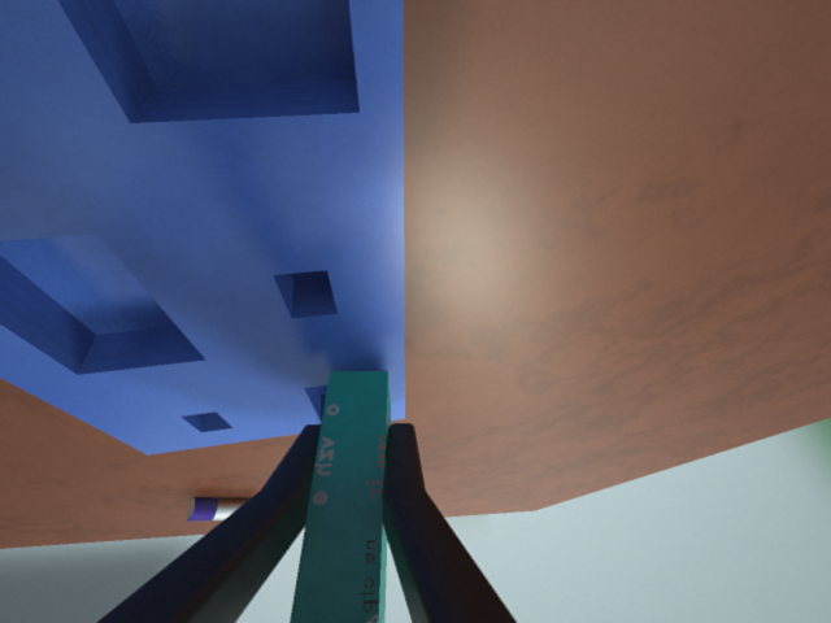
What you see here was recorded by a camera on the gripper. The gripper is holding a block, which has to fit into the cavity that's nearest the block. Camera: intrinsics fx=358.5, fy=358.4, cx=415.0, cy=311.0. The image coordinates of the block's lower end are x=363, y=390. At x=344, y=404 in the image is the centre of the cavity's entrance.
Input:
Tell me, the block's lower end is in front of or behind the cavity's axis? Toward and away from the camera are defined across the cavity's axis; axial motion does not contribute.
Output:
in front
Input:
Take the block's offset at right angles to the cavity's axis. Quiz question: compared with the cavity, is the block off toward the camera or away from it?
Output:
Toward it
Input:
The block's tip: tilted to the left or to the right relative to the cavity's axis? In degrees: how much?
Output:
right, 8.0°
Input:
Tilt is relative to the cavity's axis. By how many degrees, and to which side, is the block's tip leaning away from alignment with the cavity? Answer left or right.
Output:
8.0 degrees, right
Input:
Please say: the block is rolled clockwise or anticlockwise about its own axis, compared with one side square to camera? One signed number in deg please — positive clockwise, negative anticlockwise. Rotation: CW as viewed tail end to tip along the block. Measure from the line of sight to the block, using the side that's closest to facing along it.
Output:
-7.7
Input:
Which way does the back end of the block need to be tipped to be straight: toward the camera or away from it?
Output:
The back end needs to be tipped away from the camera.
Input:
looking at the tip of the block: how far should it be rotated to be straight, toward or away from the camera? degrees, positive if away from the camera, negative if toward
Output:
-2.2°
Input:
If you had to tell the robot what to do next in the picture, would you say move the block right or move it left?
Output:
I'd say move it left.
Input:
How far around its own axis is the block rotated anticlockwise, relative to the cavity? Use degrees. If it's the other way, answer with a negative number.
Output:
0.0
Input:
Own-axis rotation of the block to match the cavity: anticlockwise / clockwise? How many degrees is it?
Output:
0.0°
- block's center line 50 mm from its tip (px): x=346, y=578
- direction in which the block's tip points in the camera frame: [-0.02, -0.76, 0.65]
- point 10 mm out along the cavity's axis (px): x=345, y=431
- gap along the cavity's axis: 2 mm
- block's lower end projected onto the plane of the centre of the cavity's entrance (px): x=362, y=385
